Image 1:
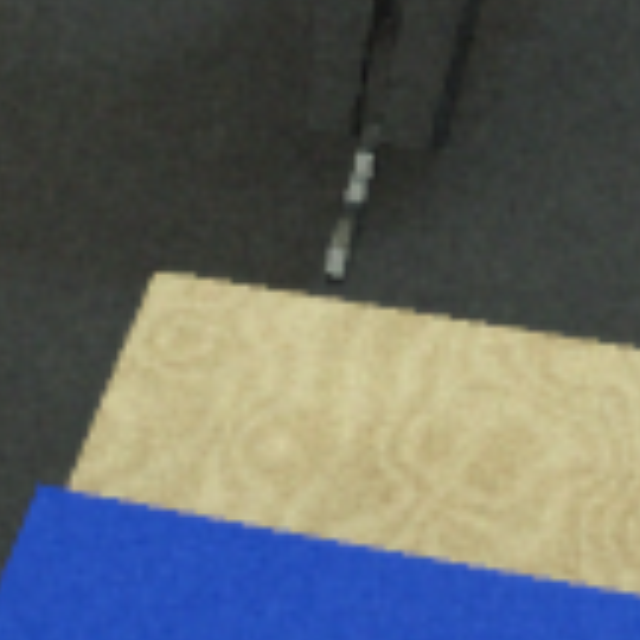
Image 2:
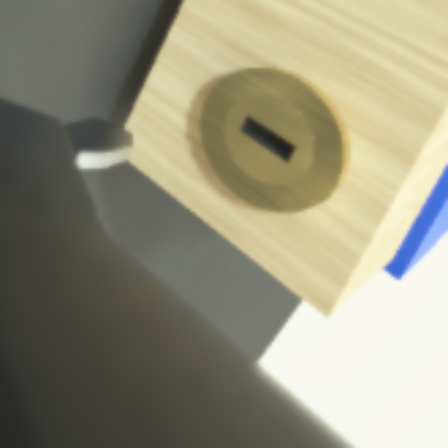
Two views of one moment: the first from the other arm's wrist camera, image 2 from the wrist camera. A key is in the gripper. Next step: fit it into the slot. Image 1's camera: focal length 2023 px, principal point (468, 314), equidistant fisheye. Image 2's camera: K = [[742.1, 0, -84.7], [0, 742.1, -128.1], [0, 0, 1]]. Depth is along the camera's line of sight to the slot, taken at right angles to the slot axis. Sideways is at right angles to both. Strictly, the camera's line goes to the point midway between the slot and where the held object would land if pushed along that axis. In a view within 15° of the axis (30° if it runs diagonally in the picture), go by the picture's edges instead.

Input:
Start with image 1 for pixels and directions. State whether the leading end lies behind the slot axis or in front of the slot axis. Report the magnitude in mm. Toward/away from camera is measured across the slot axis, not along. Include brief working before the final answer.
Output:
Image 1: leading end at (334, 279), slot at (315, 360)
Image 2: leading end at (123, 136), slot at (267, 138)
Let g be the gap along the axis, d the offset away from image 1's camera, and s the offset to the right in image 1
s ≈ -1.2 mm
In image 1 it looks 12.0 mm out along the axis: 0.82 g - 0.58 d = 12.0
In image 2 it looks 18.2 mm out along the axis: 0.38 g + 0.73 d - 0.56 s = 18.2
Solving: g = 23.1 mm, d = 12.0 mm
Answer: Behind, 12.0 mm
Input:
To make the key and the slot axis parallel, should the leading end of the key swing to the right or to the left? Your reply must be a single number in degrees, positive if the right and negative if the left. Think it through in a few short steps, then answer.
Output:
Leading end at (334, 279)
30 mm back along its center line: (376, 133)
If it were straight, that would be at (384, 133)
The difference has a component of 8.4 px to the left
At about 6.47 px/mm, that's 8.4 / 6.47 = 1.3 mm
Its tail end leans asin(1.3 / 30) = 2° that way, so its leading end points to the right
Answer: -2
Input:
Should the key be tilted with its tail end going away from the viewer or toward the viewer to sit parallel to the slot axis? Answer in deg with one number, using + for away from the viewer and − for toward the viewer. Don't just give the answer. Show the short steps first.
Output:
Leading end at (334, 279)
30 mm back along its center line: (376, 133)
If it were straight, that would be at (384, 133)
The difference has a component of 1.9 px away from the viewer
At about 4.33 px/mm, that's 1.9 / 4.33 = 0.4 mm
Its tail end leans asin(0.4 / 30) = 1° that way, so its leading end points toward the viewer
Answer: -1
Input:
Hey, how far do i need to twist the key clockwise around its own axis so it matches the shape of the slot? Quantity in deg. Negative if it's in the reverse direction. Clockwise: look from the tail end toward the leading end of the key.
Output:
2
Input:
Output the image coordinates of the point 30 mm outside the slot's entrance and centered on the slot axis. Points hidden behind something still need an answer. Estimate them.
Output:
(371, 197)
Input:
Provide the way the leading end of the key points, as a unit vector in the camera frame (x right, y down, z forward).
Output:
[-0.17, 0.76, -0.62]
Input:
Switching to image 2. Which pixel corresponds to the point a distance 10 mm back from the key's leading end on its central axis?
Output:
(84, 147)
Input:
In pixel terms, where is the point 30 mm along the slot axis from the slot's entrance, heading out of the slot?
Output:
(179, 167)
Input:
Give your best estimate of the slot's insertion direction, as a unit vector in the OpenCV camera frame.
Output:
[0.71, 0.12, 0.70]
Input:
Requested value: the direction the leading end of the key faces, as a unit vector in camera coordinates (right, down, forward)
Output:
[0.72, 0.08, 0.68]
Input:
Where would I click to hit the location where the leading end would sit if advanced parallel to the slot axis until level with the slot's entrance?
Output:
(193, 119)
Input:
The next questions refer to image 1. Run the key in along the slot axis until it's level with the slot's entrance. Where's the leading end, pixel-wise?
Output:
(291, 404)
